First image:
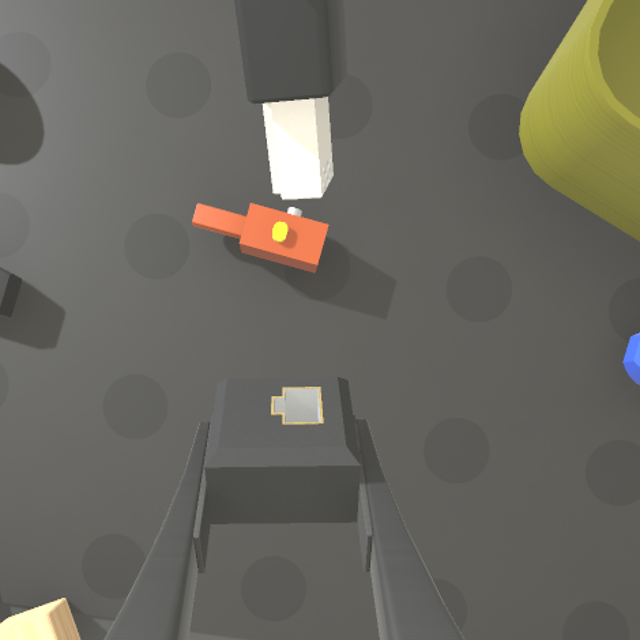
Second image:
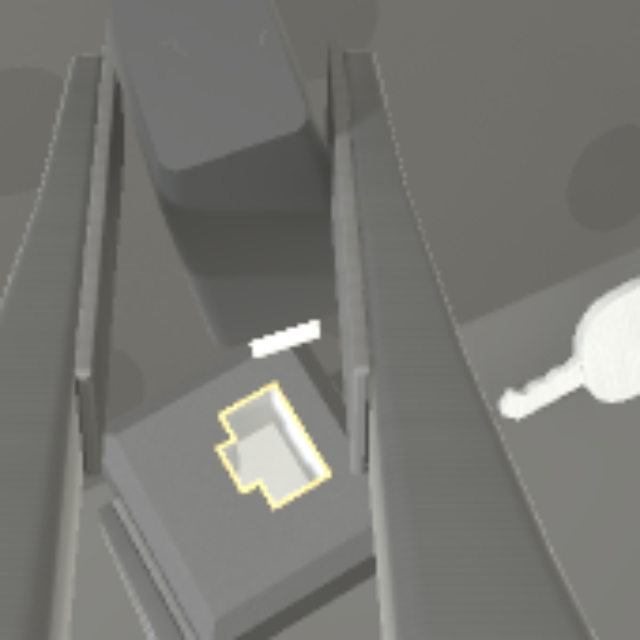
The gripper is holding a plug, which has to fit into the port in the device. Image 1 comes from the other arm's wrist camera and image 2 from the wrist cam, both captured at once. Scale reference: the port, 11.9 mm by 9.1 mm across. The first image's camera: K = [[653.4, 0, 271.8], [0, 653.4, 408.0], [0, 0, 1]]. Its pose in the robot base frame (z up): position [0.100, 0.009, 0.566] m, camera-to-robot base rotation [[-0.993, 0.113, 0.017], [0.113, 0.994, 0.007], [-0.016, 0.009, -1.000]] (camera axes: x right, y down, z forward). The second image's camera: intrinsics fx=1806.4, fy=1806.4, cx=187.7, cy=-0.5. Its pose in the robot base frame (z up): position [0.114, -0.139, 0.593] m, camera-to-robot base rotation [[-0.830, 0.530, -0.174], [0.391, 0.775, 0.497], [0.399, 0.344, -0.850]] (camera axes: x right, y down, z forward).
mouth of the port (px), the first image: (302, 404)
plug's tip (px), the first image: (308, 188)
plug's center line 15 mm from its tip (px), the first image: (299, 90)
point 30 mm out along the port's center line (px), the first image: (301, 261)
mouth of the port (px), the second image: (274, 444)
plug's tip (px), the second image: (269, 292)
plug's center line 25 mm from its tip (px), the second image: (245, 205)
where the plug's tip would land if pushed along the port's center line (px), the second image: (268, 412)
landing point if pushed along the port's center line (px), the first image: (308, 394)
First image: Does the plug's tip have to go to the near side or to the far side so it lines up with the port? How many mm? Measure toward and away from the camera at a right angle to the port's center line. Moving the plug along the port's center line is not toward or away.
near side, 4 mm
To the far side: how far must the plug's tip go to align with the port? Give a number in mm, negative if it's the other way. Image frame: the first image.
-4
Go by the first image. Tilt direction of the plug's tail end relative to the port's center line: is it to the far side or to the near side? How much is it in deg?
0°
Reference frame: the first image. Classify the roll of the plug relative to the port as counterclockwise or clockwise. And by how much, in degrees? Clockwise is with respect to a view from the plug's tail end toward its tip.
clockwise, 13°
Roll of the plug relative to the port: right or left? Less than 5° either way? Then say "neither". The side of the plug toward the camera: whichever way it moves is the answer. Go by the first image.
left
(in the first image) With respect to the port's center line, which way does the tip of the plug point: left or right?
right
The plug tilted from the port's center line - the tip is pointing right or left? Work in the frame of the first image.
right
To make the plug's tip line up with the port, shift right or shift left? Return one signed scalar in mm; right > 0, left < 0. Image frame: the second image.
1
